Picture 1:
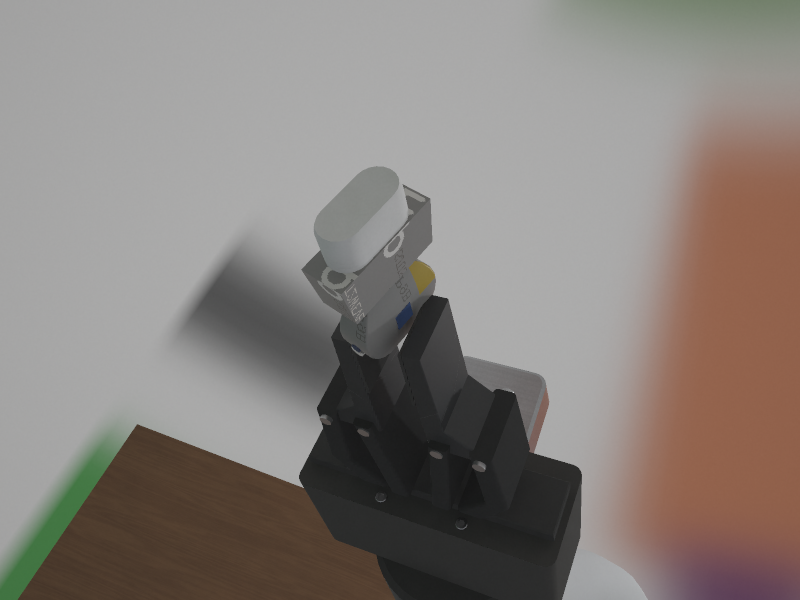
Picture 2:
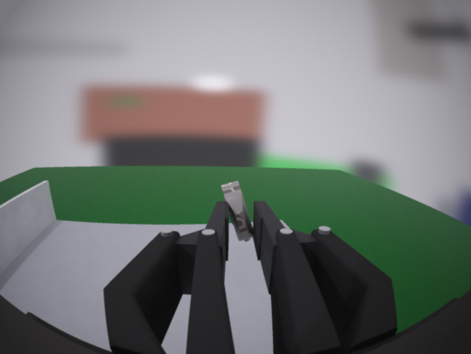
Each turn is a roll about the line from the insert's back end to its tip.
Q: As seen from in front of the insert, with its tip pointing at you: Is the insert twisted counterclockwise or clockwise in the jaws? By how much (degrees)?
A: 17° clockwise
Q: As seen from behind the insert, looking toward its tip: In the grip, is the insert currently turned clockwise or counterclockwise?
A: counterclockwise
